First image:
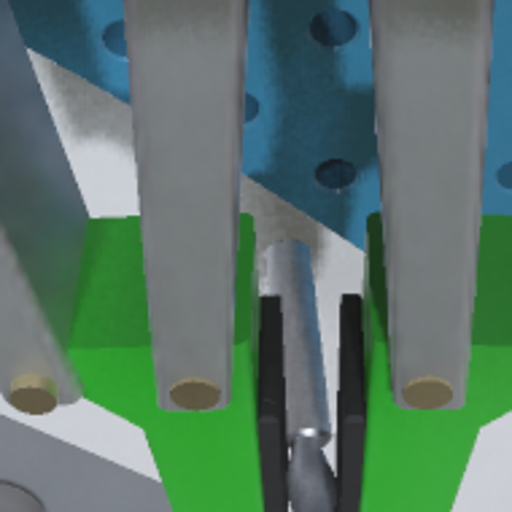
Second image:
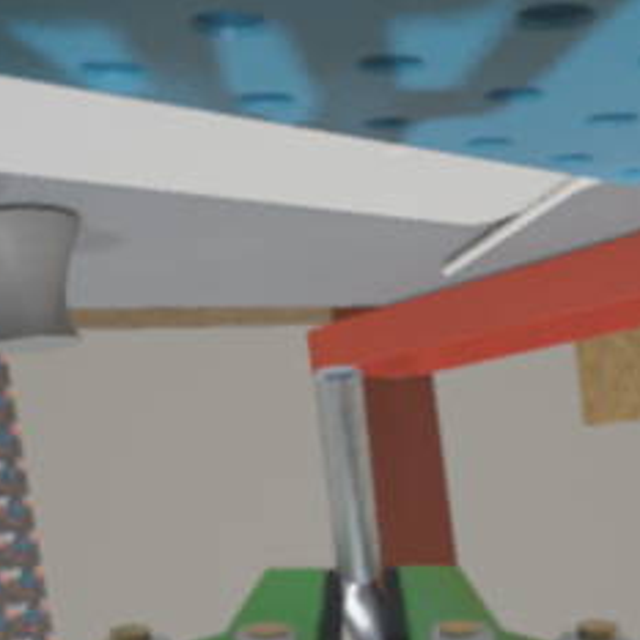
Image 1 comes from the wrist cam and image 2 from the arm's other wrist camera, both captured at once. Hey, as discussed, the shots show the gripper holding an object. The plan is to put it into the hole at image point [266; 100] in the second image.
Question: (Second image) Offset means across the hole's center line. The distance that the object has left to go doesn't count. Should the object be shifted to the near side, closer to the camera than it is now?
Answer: No

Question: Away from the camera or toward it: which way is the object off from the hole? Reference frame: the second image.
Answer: toward

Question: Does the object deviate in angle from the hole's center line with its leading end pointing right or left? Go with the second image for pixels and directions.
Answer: left

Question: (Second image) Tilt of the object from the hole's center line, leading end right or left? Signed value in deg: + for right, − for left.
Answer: -6

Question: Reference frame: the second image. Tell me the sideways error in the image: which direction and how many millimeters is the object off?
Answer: Right, 8.5 mm

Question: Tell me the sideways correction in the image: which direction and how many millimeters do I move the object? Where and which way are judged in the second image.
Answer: Left, 8.5 mm

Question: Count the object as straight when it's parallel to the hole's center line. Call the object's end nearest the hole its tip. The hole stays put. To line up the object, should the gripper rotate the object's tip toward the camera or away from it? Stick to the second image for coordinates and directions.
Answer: Rotate the tip 9° away from the camera.

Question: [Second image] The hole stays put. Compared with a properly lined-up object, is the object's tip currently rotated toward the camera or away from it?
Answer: The tip is rotated 9° toward the camera.
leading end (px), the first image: (287, 249)
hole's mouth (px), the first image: (236, 110)
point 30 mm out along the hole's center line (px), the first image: (229, 238)
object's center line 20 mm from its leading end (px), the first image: (300, 370)
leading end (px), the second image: (336, 369)
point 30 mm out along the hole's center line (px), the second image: (273, 334)
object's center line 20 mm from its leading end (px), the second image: (351, 507)
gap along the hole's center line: 34.9 mm
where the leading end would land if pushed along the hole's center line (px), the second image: (332, 95)
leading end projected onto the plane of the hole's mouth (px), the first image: (288, 97)
